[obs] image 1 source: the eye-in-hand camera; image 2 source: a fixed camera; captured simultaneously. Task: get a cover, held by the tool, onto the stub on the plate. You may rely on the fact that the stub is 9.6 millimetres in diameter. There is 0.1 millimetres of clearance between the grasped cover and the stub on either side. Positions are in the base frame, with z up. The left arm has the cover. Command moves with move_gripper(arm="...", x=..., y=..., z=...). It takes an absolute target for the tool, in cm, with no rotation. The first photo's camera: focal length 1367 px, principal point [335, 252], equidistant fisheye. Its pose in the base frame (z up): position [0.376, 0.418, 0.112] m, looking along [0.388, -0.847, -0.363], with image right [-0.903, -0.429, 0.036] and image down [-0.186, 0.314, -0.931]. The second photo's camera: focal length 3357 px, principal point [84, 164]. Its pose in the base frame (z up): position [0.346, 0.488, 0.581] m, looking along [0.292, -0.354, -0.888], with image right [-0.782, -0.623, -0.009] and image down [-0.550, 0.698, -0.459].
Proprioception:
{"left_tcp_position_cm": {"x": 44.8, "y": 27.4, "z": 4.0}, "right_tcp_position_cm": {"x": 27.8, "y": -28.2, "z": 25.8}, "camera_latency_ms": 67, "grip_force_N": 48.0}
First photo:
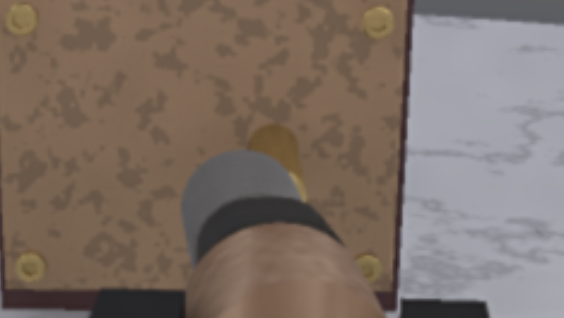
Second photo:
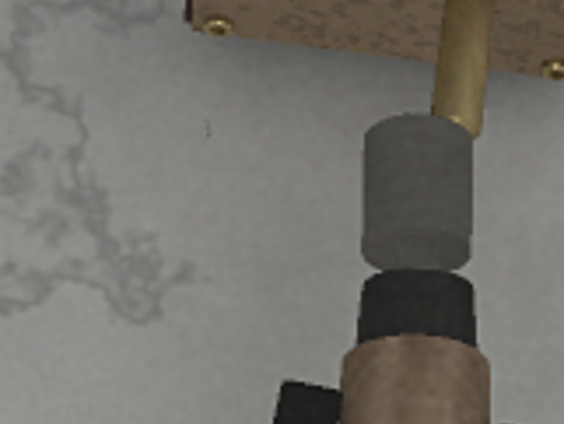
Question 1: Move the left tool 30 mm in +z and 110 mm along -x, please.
move_gripper(arm="left", x=33.8, y=27.4, z=7.0)
